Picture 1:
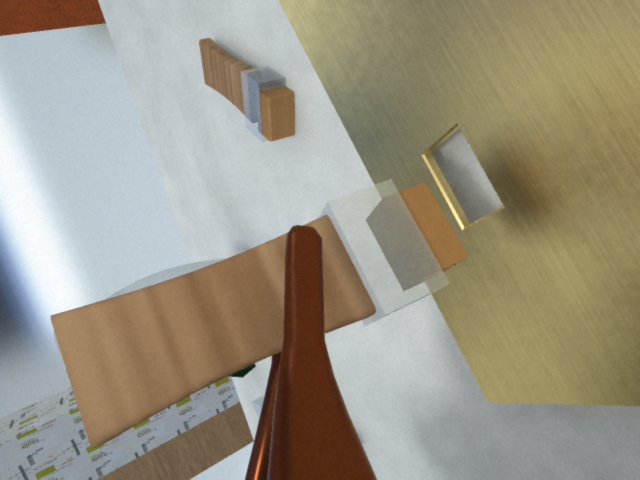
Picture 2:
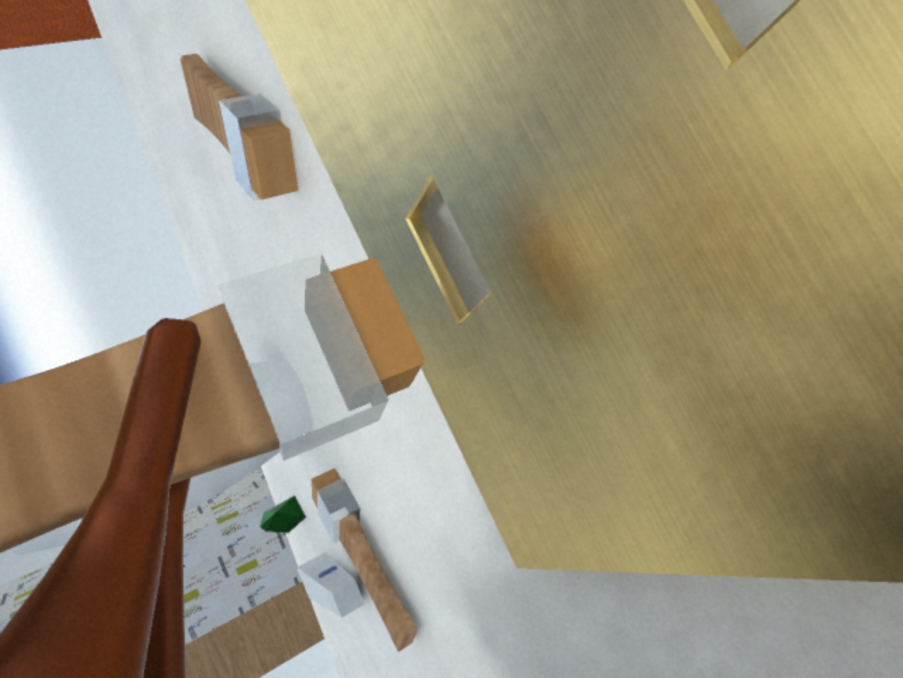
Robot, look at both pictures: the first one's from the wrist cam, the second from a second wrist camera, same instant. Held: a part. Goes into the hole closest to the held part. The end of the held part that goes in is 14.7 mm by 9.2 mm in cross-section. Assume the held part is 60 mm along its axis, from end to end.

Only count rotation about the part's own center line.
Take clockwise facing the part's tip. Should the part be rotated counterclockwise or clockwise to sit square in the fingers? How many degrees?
clockwise, 8°
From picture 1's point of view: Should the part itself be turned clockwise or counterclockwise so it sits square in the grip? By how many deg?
counterclockwise, 8°
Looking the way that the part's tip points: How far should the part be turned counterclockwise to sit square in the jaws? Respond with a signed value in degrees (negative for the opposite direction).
8
